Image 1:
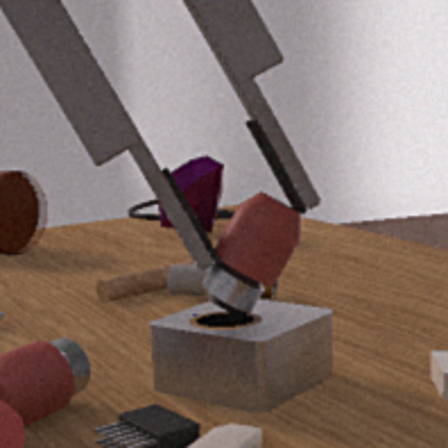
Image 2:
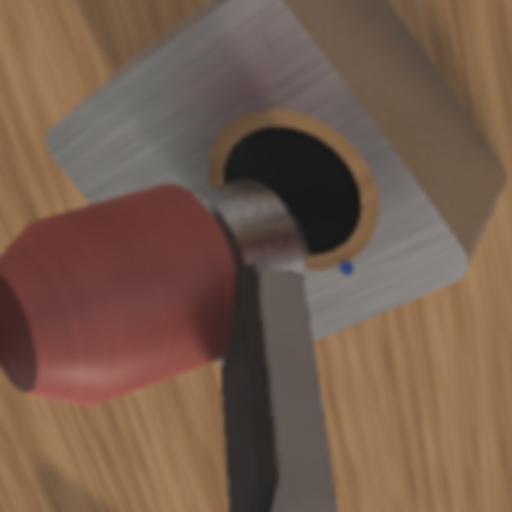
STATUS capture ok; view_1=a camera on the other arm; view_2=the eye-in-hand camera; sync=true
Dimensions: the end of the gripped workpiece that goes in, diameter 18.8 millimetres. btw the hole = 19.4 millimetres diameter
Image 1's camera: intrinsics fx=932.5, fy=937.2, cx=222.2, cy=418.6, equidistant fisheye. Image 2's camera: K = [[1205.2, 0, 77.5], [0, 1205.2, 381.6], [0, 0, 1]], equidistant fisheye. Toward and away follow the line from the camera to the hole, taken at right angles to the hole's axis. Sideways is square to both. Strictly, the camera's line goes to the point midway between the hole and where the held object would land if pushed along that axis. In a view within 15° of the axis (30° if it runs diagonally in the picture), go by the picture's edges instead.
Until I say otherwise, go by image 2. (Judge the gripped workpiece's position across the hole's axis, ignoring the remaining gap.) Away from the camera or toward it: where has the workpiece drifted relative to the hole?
Away from it
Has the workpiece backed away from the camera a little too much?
Yes
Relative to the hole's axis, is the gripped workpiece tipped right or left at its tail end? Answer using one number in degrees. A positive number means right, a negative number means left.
-30
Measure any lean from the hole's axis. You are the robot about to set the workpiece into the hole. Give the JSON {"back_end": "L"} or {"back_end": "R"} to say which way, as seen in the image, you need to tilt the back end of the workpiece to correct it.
{"back_end": "R"}
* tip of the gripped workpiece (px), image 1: [222, 305]
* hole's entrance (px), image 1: [225, 320]
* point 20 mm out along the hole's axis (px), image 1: [223, 259]
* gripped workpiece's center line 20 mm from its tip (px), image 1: [252, 252]
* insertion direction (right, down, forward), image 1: [0.04, 0.94, 0.35]
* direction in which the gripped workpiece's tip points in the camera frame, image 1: [-0.49, 0.83, 0.27]
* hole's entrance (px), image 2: [291, 192]
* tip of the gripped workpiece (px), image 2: [276, 244]
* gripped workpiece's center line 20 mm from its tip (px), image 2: [146, 286]
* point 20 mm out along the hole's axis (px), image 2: [229, 275]
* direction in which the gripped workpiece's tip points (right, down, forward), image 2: [0.87, -0.31, 0.38]
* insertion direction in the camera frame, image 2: [0.49, -0.60, 0.63]
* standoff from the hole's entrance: 3.6 mm
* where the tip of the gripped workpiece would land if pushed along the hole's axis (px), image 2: [286, 230]
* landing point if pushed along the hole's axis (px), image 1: [222, 315]
